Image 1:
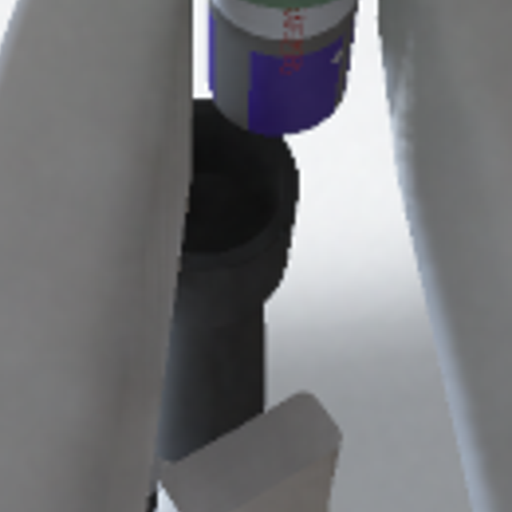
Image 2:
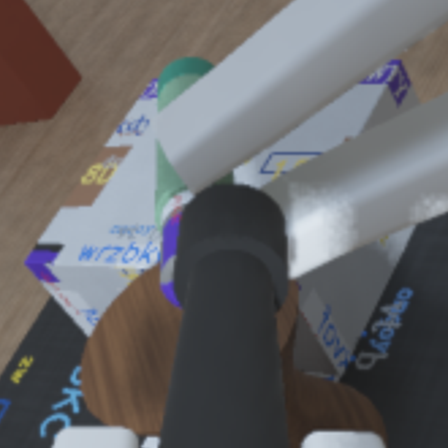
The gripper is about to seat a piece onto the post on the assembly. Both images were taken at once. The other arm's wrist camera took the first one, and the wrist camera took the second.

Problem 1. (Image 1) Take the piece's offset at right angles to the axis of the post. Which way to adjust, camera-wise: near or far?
Far.

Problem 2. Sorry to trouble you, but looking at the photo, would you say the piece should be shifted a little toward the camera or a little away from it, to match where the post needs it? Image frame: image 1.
away

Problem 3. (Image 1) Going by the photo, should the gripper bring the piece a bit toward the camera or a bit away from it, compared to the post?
A bit away from the camera, 10.3 mm.

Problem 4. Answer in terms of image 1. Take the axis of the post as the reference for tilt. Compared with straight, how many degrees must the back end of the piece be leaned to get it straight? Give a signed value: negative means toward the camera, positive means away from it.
-4°

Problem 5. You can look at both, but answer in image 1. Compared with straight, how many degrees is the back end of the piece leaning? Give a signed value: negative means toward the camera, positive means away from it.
+4°

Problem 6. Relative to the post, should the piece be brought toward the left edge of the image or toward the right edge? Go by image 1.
It should be brought toward the right edge.

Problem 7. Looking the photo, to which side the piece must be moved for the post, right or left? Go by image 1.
Right
